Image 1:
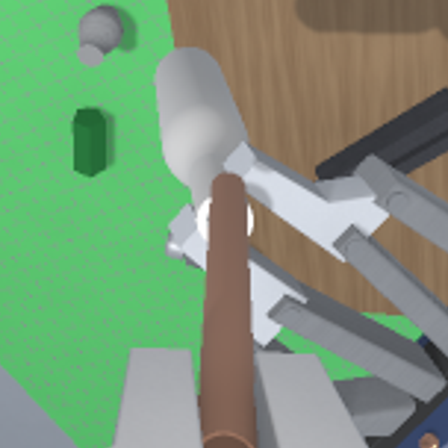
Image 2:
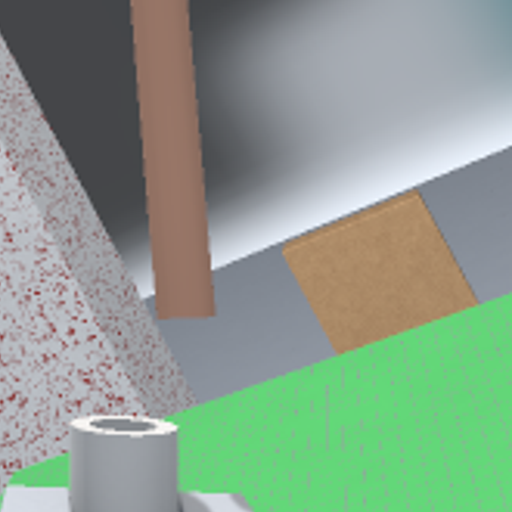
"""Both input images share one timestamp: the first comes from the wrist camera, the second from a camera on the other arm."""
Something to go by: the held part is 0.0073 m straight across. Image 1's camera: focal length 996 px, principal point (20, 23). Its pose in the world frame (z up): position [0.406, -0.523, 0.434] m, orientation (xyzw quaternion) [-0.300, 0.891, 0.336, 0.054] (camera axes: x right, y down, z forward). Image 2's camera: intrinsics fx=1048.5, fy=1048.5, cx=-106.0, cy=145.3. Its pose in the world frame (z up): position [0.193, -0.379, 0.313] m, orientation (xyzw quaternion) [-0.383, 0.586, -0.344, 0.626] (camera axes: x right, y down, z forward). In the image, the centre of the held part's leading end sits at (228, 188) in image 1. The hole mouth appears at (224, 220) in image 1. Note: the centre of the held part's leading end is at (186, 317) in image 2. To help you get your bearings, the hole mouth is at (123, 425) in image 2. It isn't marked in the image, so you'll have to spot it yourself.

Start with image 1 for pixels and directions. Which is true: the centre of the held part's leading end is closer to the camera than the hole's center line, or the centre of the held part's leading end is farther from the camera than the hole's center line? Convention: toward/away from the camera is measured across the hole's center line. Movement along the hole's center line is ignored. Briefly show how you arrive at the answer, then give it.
Image 1: leading end at (228, 188), hole at (224, 220)
Image 2: leading end at (186, 317), hole at (123, 425)
Let g be the gap along the axis, d the offset away from image 1's camera, and s the offset to the right in image 1
s ≈ 2.6 mm
In image 1 it looks -6.3 mm out along the axis: 0.36 g + 0.93 d - 0.01 s = -6.3
In image 2 it looks 13.5 mm out along the axis: 0.98 g - 0.15 d - 0.09 s = 13.5
Solving: g = 12.3 mm, d = -11.5 mm
Answer: closer
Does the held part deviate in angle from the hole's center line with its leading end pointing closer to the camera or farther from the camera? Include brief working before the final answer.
Leading end at (228, 188)
50 mm back along its center line: (227, 286)
If it were straight, that would be at (258, 289)
The difference has a component of 8.9 px closer to the camera
At about 5.85 px/mm, that's 8.9 / 5.85 = 1.5 mm
Its rear end leans asin(1.5 / 50) = 2° that way, so its leading end points farther from the camera
Answer: farther
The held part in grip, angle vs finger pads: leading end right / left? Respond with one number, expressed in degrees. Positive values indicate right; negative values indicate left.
6
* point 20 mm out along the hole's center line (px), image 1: (233, 255)
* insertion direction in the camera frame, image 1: [0.11, -0.17, 0.98]
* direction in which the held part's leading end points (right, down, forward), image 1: [0.20, -0.16, 0.97]
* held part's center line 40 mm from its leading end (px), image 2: (159, 13)
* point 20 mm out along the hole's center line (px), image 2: (121, 256)
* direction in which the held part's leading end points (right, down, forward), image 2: [0.04, 0.99, -0.16]
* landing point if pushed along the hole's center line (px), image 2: (187, 415)
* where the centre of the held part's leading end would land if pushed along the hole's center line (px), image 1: (223, 170)
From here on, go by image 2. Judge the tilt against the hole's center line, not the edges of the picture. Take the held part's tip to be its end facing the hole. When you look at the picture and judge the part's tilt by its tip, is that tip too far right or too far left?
The tip is too far right.
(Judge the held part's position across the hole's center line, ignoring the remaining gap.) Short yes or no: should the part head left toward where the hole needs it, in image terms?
Yes
